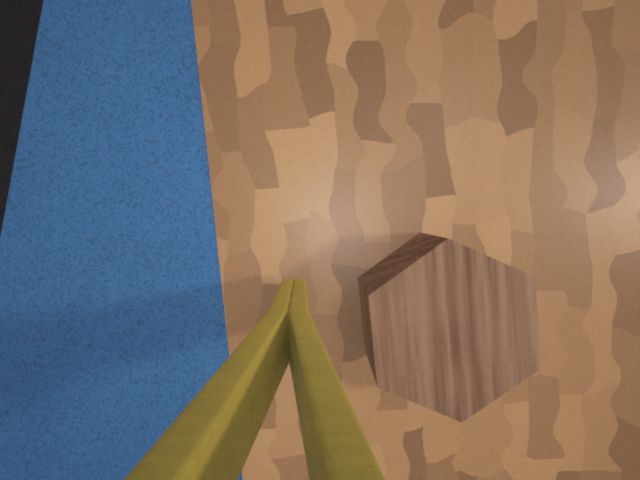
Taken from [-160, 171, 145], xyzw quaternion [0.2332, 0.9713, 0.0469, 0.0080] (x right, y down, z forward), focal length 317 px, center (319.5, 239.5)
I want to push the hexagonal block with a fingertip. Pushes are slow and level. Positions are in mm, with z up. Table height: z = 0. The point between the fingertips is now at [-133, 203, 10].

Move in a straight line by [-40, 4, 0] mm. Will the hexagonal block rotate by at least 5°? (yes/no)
yes

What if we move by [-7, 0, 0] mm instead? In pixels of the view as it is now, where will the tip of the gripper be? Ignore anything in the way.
[308, 296]

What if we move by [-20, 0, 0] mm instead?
[335, 282]

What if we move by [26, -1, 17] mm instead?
[229, 345]

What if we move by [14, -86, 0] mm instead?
[167, 137]
